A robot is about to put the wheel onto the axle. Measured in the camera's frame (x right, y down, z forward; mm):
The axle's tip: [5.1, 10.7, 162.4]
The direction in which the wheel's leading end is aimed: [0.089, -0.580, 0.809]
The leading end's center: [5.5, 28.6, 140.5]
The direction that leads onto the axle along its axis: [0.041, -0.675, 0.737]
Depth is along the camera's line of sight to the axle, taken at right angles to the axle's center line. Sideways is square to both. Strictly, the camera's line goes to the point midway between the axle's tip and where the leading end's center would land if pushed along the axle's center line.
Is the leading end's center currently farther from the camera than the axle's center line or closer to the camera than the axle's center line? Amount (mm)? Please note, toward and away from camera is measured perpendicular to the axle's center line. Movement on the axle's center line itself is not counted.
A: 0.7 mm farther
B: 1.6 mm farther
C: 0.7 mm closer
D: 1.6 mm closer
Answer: D
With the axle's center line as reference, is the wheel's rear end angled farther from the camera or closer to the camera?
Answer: closer
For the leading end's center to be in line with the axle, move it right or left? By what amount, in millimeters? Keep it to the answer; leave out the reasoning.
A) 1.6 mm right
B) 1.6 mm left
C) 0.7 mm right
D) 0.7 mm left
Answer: B
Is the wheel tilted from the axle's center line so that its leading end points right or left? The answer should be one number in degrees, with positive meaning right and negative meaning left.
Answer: 2.7
